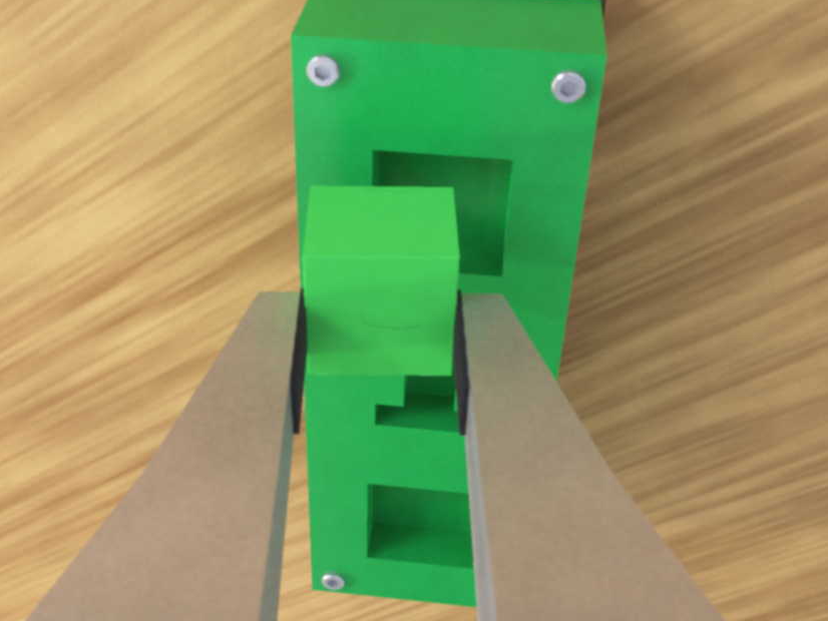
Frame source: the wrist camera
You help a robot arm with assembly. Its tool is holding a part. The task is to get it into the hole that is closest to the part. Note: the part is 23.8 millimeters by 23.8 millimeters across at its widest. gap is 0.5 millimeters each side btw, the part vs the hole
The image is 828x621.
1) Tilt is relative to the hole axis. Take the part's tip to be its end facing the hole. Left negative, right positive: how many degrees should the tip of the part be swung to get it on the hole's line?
7°
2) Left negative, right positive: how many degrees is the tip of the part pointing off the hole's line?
-7°
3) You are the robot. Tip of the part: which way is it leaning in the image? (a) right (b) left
b
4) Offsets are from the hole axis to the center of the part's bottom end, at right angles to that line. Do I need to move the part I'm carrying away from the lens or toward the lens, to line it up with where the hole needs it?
I need to move it toward the lens.
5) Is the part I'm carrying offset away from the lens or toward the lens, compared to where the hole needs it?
It's offset away from the lens.
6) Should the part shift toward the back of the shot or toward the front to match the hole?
Toward the front
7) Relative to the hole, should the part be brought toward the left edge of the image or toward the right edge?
It should be brought toward the right edge.
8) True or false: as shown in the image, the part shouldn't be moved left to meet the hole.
True
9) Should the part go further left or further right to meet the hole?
right
